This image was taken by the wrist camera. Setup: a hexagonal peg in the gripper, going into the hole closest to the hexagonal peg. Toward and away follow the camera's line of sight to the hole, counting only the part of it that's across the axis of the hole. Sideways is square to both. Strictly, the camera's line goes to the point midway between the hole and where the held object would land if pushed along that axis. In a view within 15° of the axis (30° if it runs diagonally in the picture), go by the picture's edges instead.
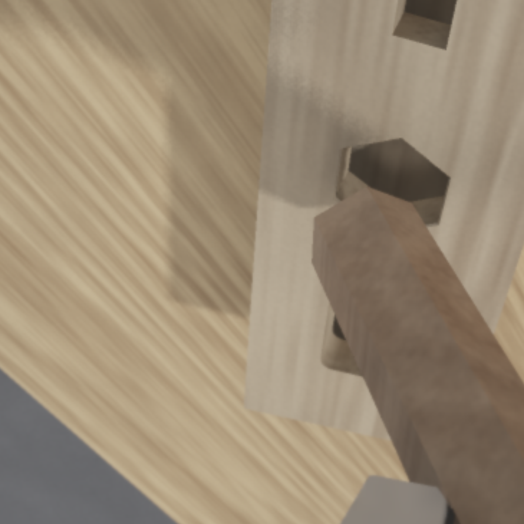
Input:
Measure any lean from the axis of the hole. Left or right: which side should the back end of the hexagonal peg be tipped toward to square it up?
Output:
Left
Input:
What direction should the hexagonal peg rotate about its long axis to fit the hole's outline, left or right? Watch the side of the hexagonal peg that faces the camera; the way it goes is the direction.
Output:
Right
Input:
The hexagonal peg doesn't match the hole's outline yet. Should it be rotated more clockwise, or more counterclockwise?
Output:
It should be rotated more clockwise.
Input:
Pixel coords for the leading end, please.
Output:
(362, 232)
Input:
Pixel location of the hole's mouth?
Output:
(391, 188)
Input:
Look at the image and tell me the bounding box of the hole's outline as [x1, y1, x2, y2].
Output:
[335, 140, 447, 232]
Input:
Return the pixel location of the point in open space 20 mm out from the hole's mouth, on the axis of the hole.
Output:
(354, 281)
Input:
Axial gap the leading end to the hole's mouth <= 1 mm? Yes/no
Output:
No
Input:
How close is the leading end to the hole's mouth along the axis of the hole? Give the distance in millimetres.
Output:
10.4 mm
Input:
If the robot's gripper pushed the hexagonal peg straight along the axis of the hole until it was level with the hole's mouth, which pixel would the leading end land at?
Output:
(380, 187)
